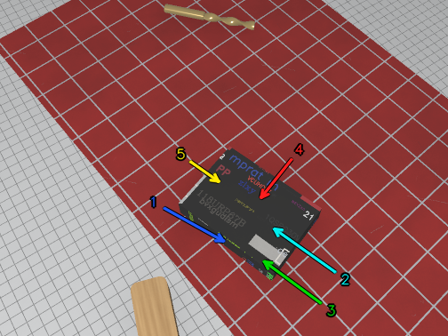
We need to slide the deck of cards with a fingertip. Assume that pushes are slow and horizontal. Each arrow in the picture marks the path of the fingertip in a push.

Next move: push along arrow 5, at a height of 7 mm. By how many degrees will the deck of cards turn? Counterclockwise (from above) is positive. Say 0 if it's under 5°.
0
